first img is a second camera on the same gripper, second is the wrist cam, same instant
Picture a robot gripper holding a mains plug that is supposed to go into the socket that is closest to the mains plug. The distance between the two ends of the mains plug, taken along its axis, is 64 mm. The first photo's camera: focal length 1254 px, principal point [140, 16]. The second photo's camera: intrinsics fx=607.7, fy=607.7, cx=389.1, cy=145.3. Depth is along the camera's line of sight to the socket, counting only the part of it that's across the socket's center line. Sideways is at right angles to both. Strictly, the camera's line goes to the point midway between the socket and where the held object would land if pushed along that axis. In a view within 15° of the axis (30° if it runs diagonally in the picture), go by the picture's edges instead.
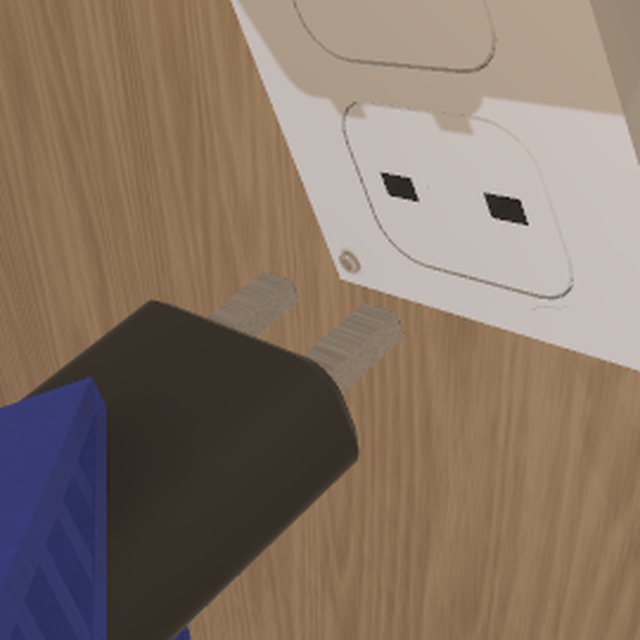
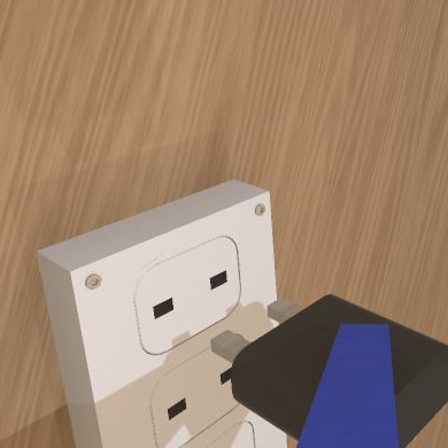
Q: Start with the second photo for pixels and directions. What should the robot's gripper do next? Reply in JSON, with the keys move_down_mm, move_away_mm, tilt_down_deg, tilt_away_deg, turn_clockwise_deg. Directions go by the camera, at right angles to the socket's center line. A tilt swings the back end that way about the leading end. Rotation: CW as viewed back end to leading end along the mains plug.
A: {"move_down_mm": 0.1, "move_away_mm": 0.1, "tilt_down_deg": 0, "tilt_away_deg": 0, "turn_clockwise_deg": 0}
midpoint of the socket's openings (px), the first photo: [450, 197]
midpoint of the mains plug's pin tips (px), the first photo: [332, 299]
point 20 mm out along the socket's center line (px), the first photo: [367, 268]
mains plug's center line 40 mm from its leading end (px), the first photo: [130, 473]
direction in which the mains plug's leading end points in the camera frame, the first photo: [0.74, -0.47, 0.48]
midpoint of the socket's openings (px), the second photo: [192, 293]
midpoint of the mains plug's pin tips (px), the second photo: [247, 322]
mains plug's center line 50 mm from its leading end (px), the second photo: [372, 388]
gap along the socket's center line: 28.0 mm
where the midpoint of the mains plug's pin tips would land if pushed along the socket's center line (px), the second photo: [192, 293]
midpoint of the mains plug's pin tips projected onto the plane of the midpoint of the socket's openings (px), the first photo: [450, 197]
